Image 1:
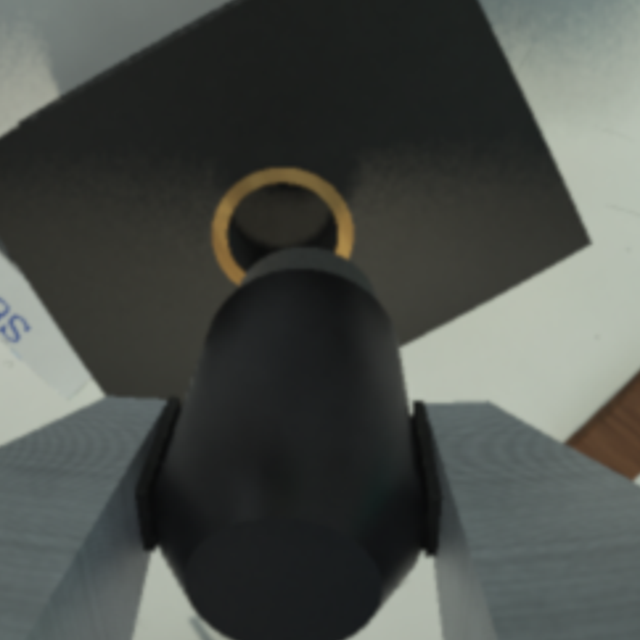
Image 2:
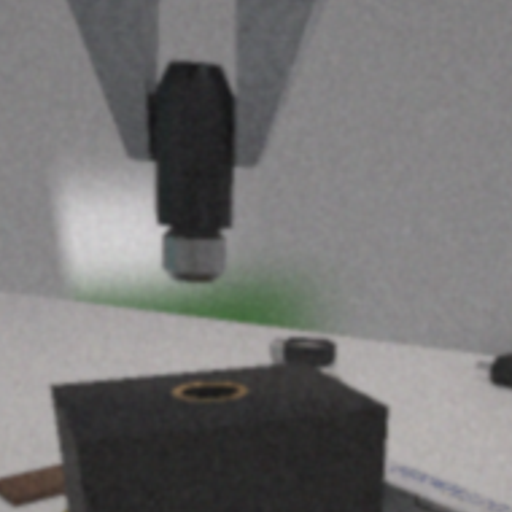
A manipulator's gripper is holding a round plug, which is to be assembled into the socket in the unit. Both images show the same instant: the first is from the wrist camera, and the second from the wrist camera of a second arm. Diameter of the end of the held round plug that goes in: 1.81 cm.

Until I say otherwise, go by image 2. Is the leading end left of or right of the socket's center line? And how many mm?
Left, 3.1 mm
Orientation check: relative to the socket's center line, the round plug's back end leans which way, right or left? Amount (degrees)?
Right, 3.8°
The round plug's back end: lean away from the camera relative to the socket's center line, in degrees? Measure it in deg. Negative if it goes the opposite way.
-1.2
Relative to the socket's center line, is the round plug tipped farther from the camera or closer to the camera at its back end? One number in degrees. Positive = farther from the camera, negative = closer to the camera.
-1.2
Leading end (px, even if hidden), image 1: [306, 306]
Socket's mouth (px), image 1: [282, 235]
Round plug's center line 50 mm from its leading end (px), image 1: [283, 580]
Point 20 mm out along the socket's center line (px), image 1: [283, 281]
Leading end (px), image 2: [194, 279]
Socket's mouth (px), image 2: [210, 391]
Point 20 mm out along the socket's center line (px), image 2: [206, 323]
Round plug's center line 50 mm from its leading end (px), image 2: [195, 70]
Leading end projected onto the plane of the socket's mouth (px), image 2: [200, 392]
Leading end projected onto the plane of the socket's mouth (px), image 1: [299, 226]
